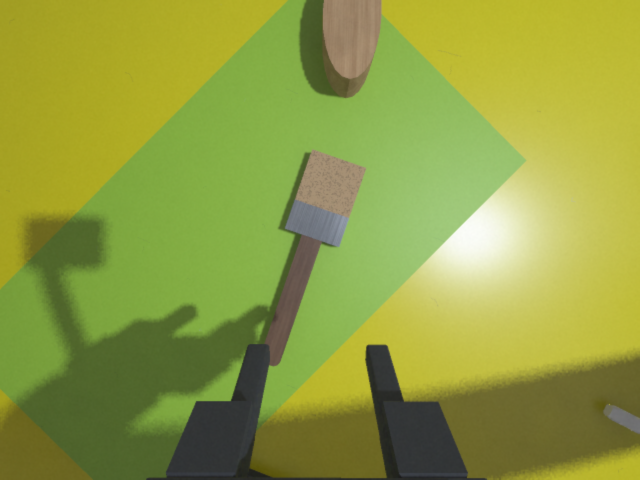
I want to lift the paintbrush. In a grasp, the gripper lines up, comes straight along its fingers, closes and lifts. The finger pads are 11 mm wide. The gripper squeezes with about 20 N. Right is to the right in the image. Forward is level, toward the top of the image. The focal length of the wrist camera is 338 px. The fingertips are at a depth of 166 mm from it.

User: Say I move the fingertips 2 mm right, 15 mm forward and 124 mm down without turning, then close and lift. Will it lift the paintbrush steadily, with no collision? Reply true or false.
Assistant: false

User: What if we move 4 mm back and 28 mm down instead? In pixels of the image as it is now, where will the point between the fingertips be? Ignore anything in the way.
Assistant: (317, 343)

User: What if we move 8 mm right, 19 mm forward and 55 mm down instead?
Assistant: (330, 294)
